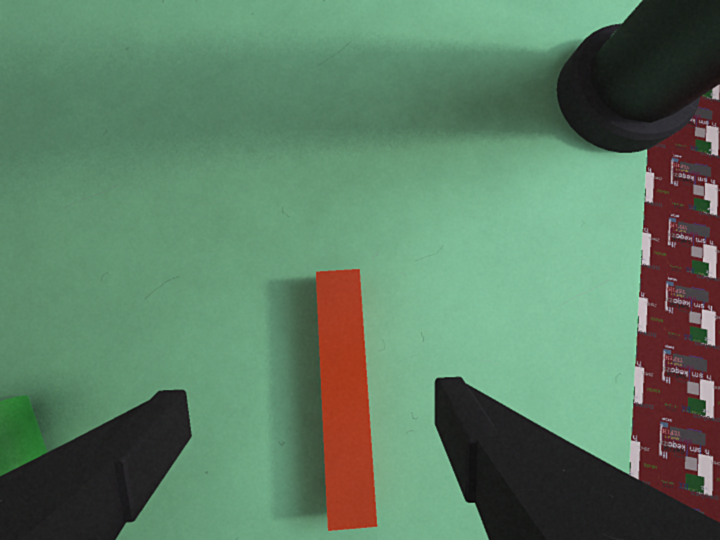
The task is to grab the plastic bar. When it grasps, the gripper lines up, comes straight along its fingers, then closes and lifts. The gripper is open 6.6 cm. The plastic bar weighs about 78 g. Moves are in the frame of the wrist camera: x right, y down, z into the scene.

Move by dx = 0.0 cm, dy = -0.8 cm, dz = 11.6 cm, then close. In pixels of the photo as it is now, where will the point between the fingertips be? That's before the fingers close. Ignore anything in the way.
(338, 318)

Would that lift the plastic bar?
Yes
